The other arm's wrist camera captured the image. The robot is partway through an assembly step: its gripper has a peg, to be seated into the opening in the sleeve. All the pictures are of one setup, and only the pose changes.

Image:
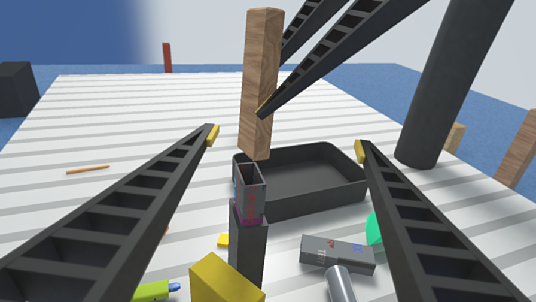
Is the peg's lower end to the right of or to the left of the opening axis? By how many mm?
Right, 0.8 mm
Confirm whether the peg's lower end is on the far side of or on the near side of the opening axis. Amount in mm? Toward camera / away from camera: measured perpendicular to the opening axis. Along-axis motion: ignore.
Near side, 3.6 mm
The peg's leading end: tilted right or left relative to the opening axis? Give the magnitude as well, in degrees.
Left, 1°
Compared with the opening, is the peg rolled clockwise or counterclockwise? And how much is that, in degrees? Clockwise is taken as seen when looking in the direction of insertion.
Counterclockwise, 10°
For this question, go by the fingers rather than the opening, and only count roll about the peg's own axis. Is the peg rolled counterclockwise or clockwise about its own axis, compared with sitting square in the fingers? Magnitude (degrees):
Counterclockwise, 10°

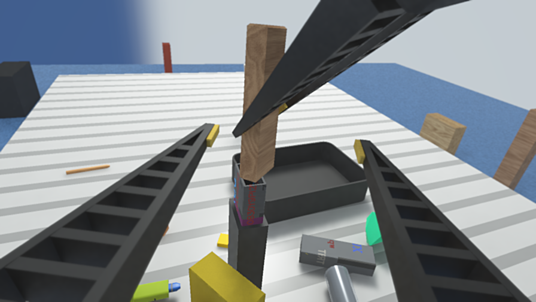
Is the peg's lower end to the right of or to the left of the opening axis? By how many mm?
Right, 4.8 mm
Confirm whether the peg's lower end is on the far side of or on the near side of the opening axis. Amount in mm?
Near side, 16.5 mm
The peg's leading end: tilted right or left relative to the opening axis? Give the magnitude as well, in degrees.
0°
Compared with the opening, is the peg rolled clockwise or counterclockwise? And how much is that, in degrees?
Clockwise, 43°
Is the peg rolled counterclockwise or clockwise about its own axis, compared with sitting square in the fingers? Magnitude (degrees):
Counterclockwise, 12°

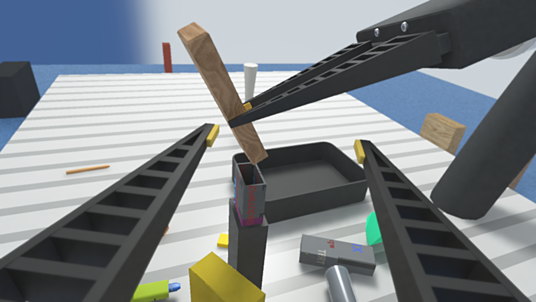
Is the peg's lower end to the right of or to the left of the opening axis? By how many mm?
Right, 1.7 mm
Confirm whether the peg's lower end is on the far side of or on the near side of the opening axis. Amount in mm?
Far side, 2.5 mm
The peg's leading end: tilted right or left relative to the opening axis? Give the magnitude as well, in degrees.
Right, 23°
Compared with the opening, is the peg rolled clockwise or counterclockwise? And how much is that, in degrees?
Counterclockwise, 7°
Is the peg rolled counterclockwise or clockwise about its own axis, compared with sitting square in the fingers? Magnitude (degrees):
Counterclockwise, 10°
